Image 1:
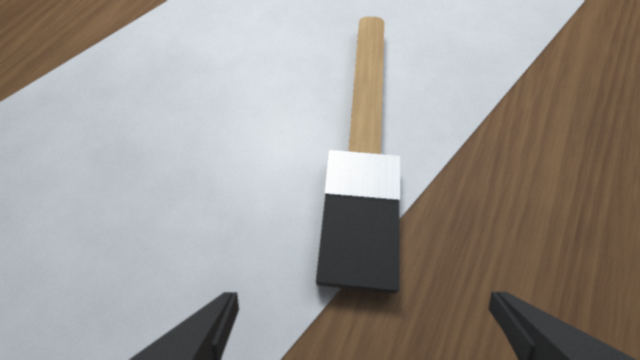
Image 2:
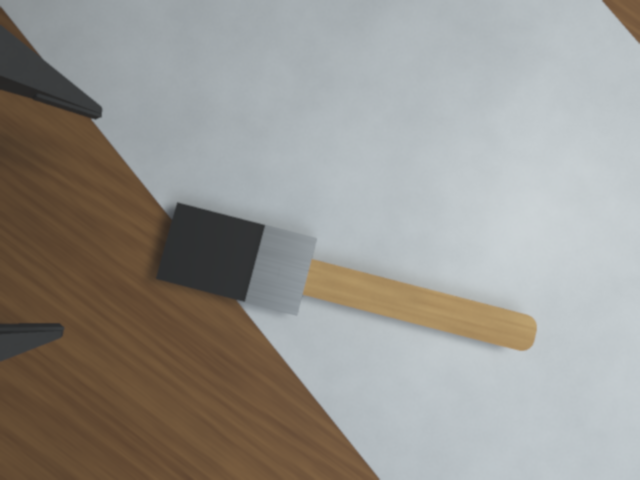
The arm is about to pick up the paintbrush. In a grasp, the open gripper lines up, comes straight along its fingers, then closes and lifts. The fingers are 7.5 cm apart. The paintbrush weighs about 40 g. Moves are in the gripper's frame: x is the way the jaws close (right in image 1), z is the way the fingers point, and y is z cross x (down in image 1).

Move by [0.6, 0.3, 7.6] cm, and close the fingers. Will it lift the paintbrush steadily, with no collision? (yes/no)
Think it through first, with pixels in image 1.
Open fingertips: [288, 208] and [431, 206]
Their height above the table: 0.9 cm
Way in: clear.
The fingers overlap it by 0.8 cm from their tips.
Width at the pads: 3.9 cm
Once gripped, the pads press on it about 5° from head-on.
Weight: about 40 g
Center of mass: [363, 151]
The pads can hold that.
Answer: yes

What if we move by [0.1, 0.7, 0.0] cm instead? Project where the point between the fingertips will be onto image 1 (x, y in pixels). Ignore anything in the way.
[365, 319]

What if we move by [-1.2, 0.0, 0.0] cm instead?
[324, 300]

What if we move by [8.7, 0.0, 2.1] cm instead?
[602, 259]

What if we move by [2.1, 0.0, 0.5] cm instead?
[427, 290]

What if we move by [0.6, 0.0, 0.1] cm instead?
[380, 298]
